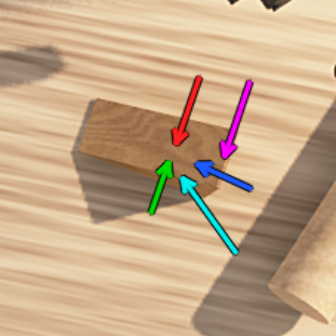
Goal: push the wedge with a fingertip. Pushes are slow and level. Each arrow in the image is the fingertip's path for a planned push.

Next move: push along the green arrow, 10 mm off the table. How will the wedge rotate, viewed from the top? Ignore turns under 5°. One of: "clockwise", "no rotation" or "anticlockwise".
no rotation
